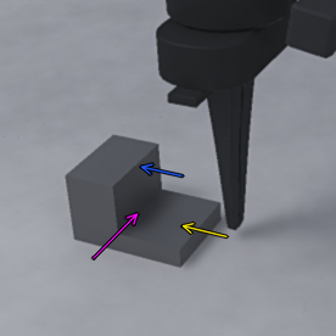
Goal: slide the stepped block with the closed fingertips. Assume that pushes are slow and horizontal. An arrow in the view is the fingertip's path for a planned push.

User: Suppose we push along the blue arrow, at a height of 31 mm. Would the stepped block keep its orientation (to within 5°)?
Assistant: No.
